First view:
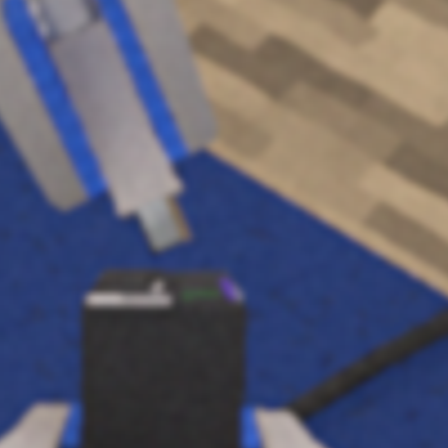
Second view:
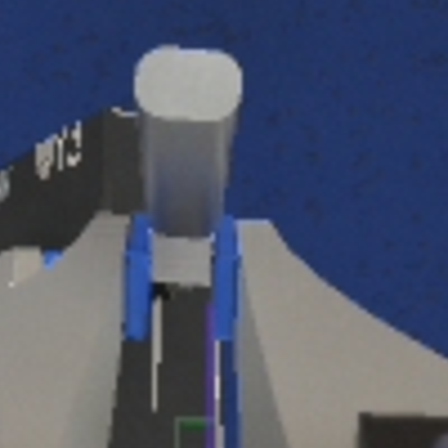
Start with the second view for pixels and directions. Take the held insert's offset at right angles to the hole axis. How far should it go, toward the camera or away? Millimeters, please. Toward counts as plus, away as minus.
+1.0 mm

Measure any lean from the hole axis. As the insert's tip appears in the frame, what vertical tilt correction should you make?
Tip tilted up

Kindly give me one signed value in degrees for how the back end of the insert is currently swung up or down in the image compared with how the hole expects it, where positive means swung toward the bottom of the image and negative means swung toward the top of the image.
-15°

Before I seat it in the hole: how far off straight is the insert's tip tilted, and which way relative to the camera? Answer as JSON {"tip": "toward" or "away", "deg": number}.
{"tip": "away", "deg": 21}

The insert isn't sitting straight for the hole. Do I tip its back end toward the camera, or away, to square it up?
Away

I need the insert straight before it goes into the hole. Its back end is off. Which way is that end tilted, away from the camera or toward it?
Toward the camera.
